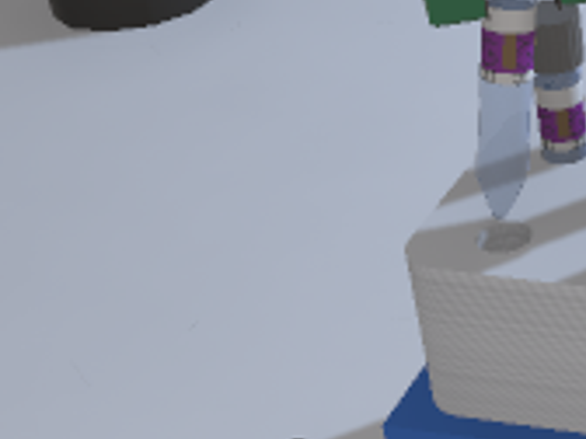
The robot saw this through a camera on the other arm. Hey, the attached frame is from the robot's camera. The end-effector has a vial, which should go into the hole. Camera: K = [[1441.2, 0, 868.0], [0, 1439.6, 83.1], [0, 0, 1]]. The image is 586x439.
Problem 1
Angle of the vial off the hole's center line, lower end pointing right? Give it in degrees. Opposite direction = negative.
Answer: -10

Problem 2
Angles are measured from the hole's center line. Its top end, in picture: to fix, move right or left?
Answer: left

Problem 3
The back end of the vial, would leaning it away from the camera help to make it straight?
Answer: No

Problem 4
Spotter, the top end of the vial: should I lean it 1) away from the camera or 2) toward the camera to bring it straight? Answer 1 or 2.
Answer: 2

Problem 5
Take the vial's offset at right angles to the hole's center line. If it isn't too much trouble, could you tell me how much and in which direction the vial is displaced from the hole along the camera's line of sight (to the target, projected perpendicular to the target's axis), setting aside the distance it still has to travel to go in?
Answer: 7.9 mm away from the camera

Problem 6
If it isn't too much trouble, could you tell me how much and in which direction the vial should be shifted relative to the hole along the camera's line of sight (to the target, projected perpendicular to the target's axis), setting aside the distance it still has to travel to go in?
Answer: 7.9 mm toward the camera

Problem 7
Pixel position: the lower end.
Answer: (499, 217)

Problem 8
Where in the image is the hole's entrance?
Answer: (504, 236)

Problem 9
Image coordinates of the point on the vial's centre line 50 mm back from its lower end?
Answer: (509, 13)

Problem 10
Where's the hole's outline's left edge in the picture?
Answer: (476, 241)

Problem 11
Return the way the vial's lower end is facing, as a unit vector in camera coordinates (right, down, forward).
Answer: [-0.12, 0.95, 0.29]

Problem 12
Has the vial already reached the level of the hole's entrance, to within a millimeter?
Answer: Yes

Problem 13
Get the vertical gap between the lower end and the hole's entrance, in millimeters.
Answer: 0.5 mm

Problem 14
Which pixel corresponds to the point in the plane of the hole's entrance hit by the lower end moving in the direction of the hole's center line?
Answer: (500, 218)

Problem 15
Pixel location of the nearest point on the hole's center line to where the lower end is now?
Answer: (504, 235)
